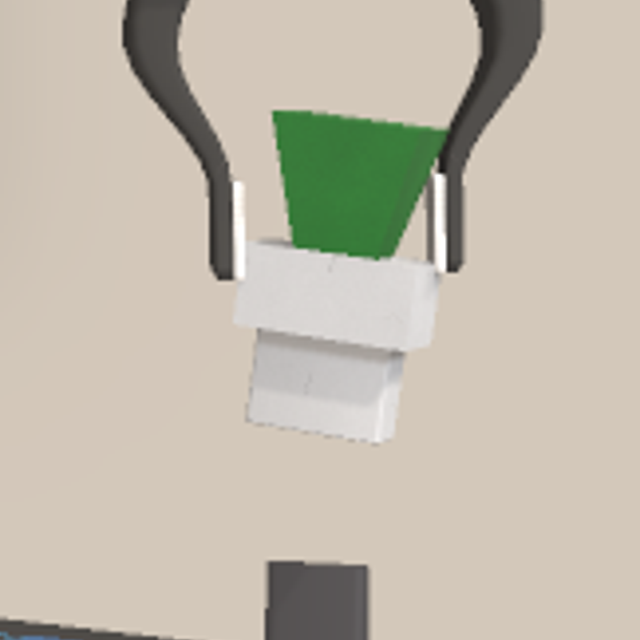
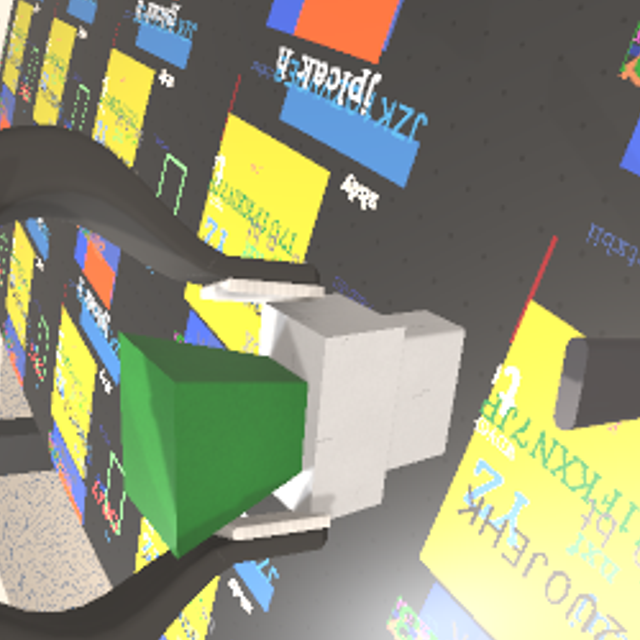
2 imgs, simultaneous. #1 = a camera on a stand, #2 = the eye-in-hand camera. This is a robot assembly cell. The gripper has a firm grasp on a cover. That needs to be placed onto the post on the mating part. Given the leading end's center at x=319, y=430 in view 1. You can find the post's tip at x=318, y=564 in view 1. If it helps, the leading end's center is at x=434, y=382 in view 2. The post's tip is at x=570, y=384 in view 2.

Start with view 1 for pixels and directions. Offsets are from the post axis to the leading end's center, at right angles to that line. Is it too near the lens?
Yes
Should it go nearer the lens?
No
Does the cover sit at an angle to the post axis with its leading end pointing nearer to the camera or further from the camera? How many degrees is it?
Further, 1 deg
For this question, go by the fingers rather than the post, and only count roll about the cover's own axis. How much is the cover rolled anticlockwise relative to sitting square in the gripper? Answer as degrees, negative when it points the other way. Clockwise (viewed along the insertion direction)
-24
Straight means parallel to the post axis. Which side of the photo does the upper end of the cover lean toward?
The right.
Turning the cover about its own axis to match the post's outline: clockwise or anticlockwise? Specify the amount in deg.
Anticlockwise, 7 deg
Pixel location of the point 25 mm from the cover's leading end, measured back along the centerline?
x=337, y=298
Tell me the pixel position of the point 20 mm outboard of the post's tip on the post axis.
x=320, y=461
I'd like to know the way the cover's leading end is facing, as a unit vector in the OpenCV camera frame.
[-0.12, 0.98, 0.13]
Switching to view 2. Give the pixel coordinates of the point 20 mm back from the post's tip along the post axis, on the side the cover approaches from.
x=508, y=389
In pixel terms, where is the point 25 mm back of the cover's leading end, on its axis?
x=327, y=405
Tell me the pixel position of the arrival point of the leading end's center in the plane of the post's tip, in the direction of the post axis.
x=524, y=376
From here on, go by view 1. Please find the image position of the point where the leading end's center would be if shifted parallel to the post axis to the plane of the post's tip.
x=315, y=574
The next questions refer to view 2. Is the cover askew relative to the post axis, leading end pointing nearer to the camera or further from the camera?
Nearer
